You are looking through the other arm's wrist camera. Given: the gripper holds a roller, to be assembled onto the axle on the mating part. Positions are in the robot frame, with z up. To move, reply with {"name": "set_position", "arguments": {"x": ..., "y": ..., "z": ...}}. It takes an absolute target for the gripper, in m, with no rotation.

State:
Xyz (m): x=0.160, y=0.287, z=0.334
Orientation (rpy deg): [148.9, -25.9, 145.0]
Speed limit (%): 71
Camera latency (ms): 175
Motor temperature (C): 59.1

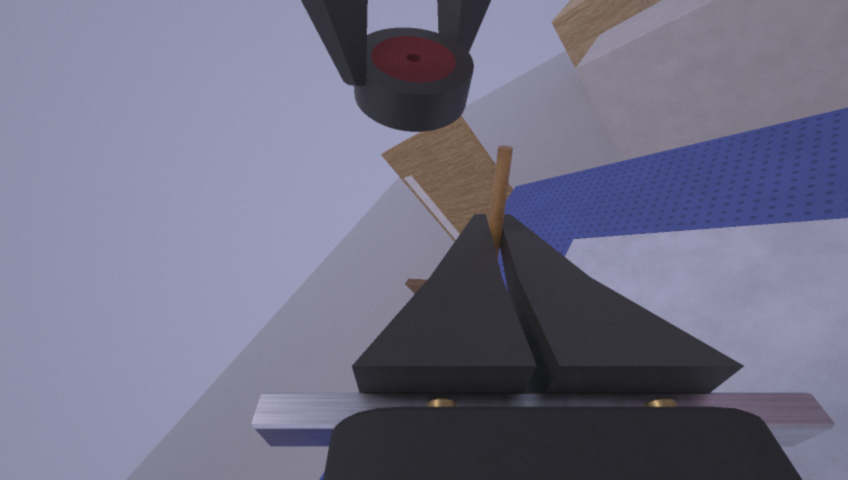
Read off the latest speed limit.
71%

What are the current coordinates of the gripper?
x=0.160, y=0.287, z=0.334
